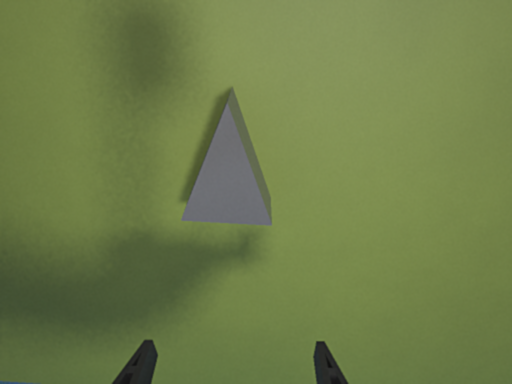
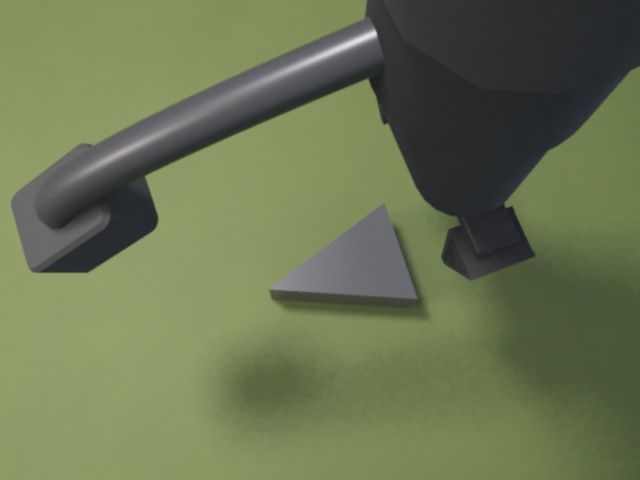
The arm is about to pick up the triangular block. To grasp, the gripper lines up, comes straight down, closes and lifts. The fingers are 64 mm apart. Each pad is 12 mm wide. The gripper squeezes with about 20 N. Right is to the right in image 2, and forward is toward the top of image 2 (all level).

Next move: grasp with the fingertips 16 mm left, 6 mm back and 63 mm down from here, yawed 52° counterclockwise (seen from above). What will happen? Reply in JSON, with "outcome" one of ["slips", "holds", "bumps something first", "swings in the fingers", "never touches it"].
{"outcome": "never touches it"}
